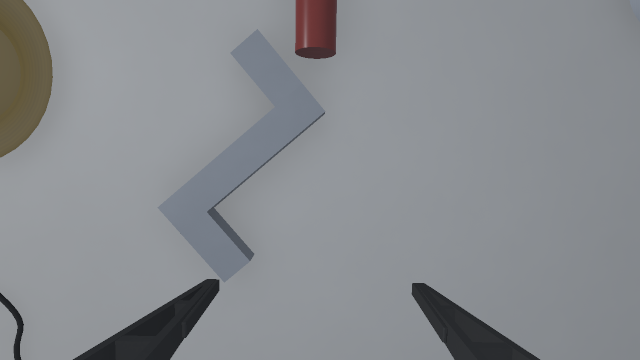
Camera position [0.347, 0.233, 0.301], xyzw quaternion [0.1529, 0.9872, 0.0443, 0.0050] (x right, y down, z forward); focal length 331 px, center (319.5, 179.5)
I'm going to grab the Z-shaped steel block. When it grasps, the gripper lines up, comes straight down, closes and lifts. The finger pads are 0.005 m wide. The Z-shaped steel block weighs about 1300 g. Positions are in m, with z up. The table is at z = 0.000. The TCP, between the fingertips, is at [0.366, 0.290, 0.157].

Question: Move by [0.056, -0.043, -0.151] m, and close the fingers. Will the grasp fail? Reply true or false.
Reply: true

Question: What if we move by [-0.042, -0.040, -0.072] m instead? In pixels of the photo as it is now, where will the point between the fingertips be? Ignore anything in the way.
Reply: [358, 165]

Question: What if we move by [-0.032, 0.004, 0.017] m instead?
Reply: [396, 289]

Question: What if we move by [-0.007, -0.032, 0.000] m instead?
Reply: [309, 215]

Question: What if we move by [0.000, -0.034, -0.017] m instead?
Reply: [294, 208]

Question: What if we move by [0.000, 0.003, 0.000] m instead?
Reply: [317, 292]

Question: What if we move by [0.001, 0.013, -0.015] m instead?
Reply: [321, 299]

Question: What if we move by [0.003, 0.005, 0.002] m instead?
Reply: [313, 300]

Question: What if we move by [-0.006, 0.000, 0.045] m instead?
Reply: [331, 340]
